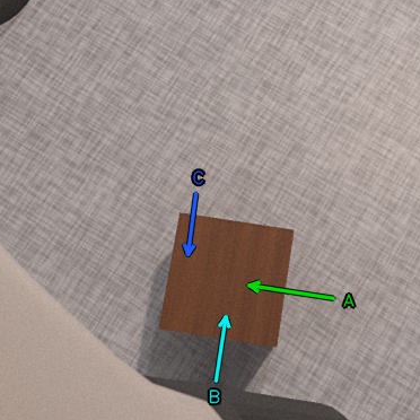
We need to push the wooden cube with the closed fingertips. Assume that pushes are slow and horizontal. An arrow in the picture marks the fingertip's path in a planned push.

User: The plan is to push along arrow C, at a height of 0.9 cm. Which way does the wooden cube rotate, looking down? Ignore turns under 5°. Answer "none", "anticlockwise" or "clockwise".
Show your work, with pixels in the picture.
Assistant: The push goes from (196, 193) to (188, 254).
In the picture, it goes mostly down.
The center of mass is at (230, 283).
The push's line passes left of the center of mass.
Pushing down, left of the center of mass, turns it counterclockwise.
Answer: anticlockwise
